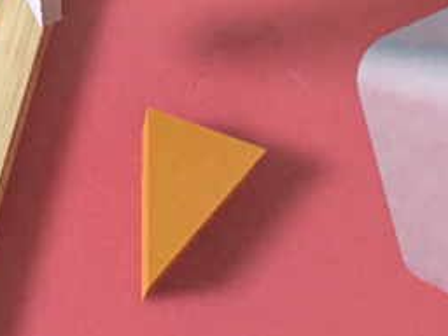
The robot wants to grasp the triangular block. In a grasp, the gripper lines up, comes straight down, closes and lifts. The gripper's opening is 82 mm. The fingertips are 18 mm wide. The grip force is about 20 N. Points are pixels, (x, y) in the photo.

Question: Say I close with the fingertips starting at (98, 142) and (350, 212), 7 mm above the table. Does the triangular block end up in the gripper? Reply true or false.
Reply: true
